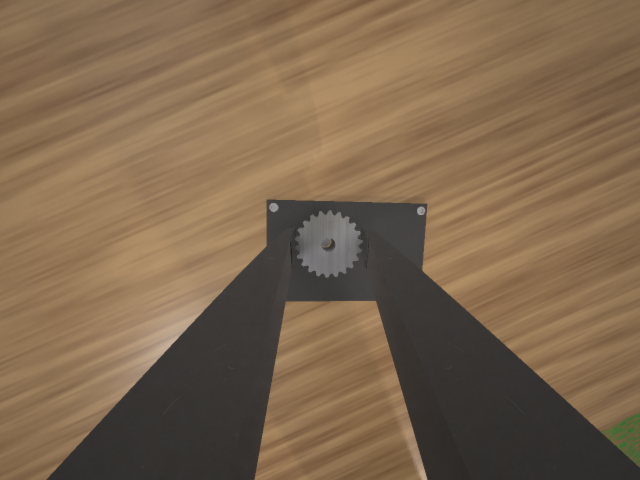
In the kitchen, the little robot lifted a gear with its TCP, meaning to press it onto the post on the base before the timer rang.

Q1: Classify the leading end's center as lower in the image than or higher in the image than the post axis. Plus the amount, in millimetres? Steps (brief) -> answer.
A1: Leading end at [328, 242], post at [325, 241]
Gap along the axis ≈ 9.8 mm
Pushed straight on, it lands at [326, 240]
Its miss has a component of 0.9 px up in the image
Scale that way ≈ 1.5 px/mm
Offset = 0.9 / 1.5 = 0.6 mm
Final answer: 0.6 mm higher
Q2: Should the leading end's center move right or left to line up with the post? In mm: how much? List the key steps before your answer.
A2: Leading end at [328, 242], post at [325, 241]
Gap along the axis ≈ 9.8 mm
Pushed straight on, it lands at [326, 240]
Its miss has a component of 0.9 px right
Scale that way ≈ 1.51 px/mm
Offset = 0.9 / 1.51 = 0.6 mm
Final answer: 0.6 mm left
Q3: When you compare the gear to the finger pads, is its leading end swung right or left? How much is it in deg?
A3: 0°
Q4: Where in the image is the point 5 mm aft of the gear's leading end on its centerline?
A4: [328, 244]
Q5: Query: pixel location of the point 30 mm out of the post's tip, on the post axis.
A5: [331, 249]
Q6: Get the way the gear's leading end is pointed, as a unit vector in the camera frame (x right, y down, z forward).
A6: [0.00, -0.14, 0.99]
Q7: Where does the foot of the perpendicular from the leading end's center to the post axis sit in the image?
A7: [327, 243]
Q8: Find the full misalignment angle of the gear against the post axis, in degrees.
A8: 5
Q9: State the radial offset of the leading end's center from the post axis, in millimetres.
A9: 0.8
